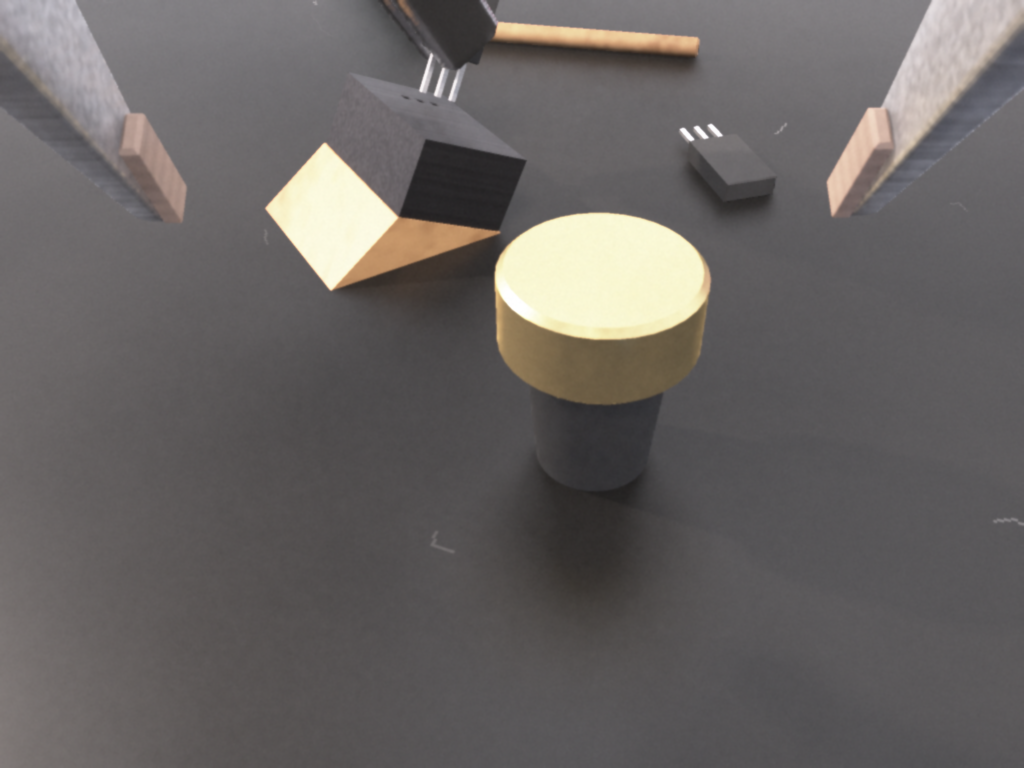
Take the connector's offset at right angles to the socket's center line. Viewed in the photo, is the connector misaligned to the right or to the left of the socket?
Right
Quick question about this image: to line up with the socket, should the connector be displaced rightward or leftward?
It should be displaced leftward.
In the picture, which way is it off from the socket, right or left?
right
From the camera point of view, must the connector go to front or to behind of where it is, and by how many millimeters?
To front, 1.9 mm
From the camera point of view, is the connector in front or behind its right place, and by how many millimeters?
Behind, 1.9 mm
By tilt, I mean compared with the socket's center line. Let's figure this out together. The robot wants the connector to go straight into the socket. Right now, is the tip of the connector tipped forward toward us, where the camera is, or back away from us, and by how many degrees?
Forward toward us, 6 degrees.
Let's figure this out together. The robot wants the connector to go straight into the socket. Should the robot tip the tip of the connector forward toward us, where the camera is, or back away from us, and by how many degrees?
Back away from us, 6 degrees.
